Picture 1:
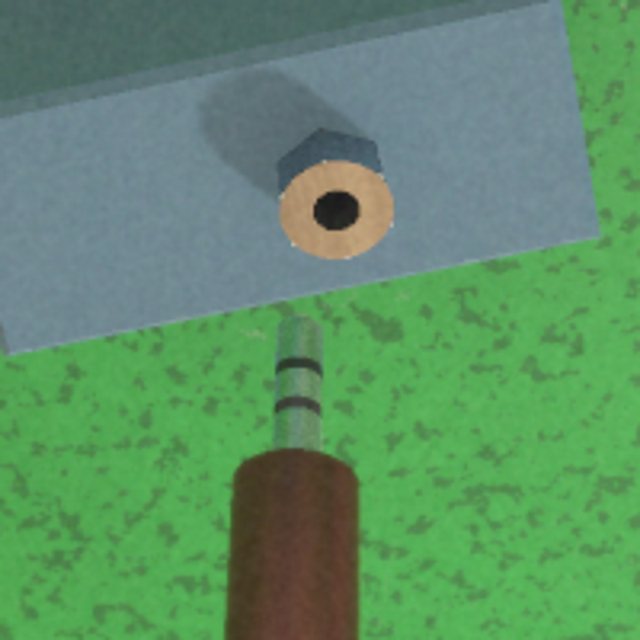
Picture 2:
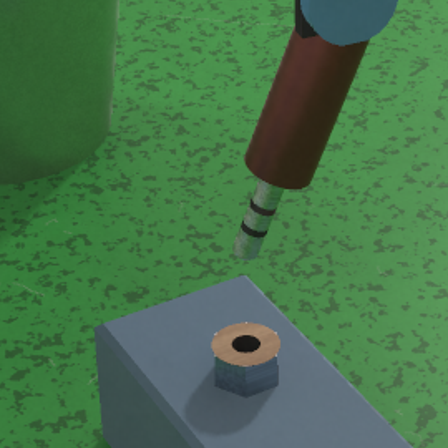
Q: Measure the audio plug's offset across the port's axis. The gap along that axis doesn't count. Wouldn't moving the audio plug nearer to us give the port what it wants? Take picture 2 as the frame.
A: No
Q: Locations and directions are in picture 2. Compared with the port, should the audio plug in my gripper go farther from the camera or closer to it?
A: It should go farther from the camera.
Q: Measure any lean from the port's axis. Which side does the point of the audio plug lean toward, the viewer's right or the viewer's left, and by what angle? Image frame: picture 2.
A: The viewer's left, 19°
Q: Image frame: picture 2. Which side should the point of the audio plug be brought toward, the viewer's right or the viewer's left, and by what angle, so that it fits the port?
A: The viewer's right, 19°
